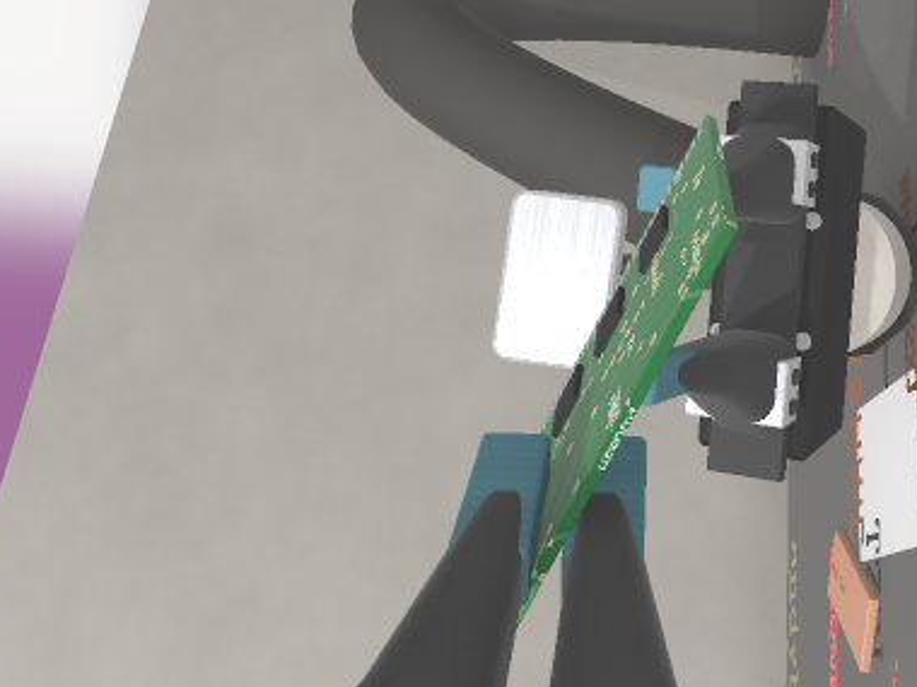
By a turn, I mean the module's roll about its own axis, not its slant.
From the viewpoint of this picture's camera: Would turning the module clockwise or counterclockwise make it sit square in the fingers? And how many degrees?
counterclockwise, 25°
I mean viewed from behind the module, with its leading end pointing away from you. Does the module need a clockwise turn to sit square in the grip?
no
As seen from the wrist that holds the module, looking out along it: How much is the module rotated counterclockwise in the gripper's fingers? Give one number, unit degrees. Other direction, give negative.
-25
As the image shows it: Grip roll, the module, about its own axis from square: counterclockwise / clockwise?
clockwise
